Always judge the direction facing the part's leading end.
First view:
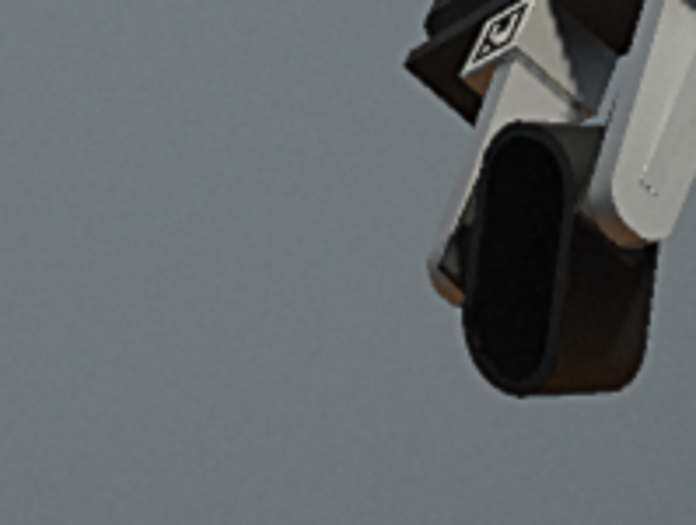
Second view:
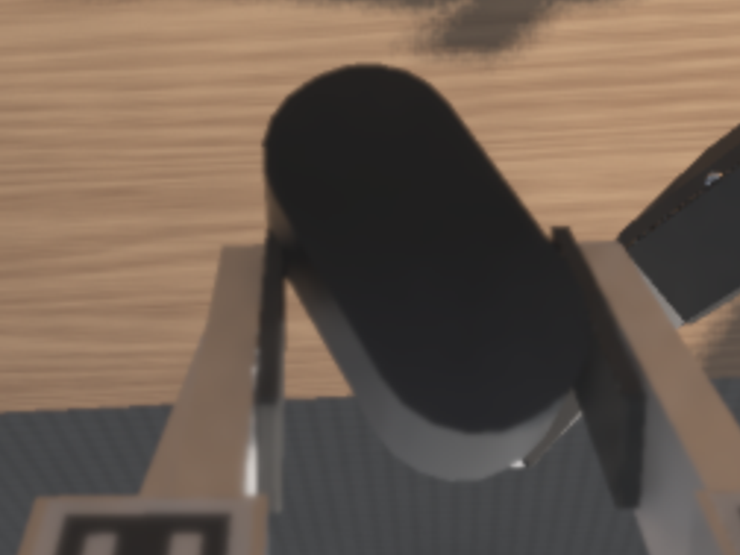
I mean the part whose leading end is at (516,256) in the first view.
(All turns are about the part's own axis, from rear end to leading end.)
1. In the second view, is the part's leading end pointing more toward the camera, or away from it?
Away
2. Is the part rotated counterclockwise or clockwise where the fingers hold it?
Clockwise
